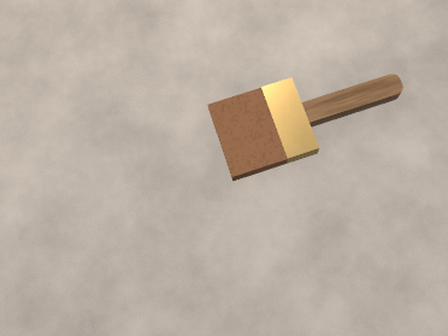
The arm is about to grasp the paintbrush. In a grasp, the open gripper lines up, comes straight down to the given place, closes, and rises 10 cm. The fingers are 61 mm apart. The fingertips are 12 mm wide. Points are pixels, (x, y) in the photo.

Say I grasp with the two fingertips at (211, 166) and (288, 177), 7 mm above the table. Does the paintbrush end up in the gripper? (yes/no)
no
